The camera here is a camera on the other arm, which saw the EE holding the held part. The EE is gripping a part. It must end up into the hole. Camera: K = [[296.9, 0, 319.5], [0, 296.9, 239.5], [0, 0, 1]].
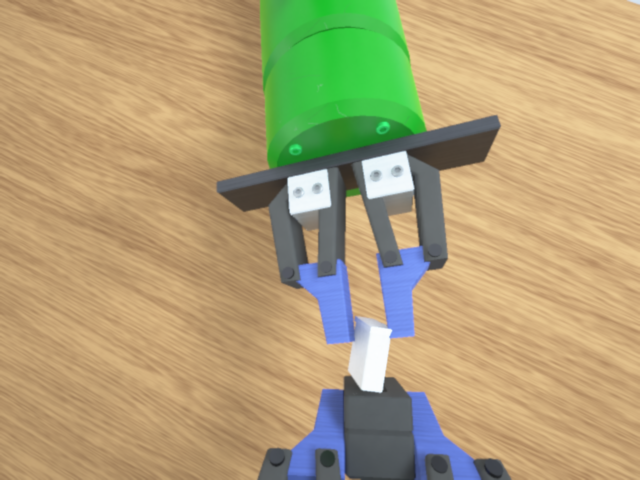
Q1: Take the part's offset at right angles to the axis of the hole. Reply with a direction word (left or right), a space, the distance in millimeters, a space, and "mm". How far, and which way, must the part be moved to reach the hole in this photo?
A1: right 3.4 mm

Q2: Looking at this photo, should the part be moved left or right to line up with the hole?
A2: It should be moved right.

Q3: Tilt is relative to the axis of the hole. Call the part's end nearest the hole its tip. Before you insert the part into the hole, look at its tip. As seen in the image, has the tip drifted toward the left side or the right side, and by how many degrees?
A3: The left side, 10 degrees

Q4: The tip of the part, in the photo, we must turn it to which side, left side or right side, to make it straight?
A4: right

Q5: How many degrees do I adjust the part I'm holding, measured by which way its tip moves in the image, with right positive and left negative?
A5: 10°

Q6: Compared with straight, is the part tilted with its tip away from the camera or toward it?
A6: It's tilted with its tip away from the camera.

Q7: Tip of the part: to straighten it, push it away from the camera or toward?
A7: Toward

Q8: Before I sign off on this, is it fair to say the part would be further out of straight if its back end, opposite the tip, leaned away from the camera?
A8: No

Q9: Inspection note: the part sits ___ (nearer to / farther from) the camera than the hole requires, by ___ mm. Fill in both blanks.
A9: Nearer to, 5.0 mm
